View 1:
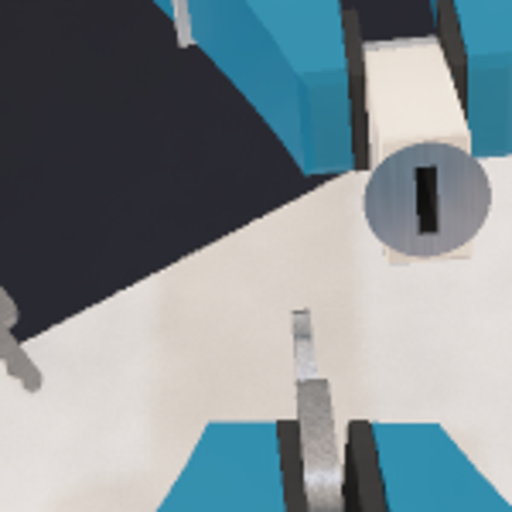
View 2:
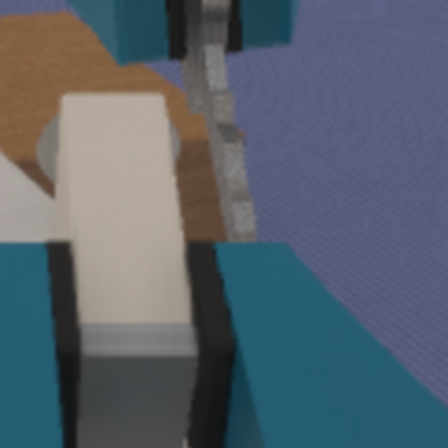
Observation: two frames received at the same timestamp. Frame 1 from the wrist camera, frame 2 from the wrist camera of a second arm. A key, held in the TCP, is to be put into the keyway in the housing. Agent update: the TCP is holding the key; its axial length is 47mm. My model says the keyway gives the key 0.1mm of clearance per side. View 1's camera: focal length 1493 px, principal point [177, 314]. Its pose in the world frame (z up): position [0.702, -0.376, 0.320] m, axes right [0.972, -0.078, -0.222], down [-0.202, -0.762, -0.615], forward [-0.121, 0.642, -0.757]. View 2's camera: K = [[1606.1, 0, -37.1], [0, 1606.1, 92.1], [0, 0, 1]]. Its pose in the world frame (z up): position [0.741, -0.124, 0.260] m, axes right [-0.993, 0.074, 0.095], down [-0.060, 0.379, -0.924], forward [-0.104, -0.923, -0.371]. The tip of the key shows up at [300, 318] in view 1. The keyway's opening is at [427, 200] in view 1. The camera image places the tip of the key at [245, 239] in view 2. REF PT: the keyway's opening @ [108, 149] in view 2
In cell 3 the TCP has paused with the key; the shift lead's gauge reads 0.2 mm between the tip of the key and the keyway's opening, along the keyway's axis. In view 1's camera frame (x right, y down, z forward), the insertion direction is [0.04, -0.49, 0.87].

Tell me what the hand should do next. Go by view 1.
Move the key 15.8 mm right and 12.4 mm to the near side. Then slide it straight in.
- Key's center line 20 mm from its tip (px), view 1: [310, 414]
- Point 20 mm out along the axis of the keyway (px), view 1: [448, 287]
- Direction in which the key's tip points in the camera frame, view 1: [0.02, -0.49, 0.87]
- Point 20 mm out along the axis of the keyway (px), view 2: [95, 15]
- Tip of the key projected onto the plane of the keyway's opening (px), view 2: [245, 241]
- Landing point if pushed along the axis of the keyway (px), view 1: [300, 318]
